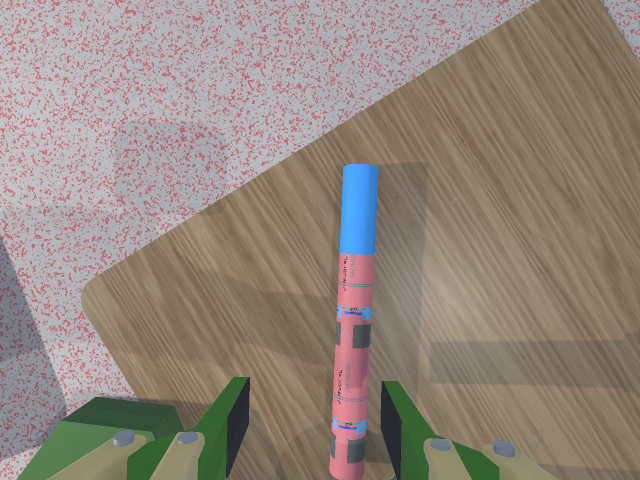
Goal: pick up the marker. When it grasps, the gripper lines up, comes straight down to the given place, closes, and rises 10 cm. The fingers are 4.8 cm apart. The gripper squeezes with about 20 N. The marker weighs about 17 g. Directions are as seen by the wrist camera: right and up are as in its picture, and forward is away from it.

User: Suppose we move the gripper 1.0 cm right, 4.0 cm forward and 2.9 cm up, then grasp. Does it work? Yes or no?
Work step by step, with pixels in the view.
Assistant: Open fingertips: [286, 303] and [387, 305]
Their height above the table: 0.4 cm
Way in: clear.
The fingers overlap it by 1.2 cm from their tips.
Width at the pads: 1.6 cm
Once gripped, the pads press on it head-on.
Weight: about 17 g
Center of mass: [353, 317], 0.5 cm horizontally from the middle of where it's gripped
The pads can hold that.
Answer: Yes

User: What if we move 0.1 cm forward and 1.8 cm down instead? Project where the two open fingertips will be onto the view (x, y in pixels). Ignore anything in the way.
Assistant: [250, 448] and [380, 452]

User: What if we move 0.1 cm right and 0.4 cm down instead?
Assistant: [252, 411] and [383, 415]

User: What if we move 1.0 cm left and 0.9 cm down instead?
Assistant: [221, 424] and [353, 428]
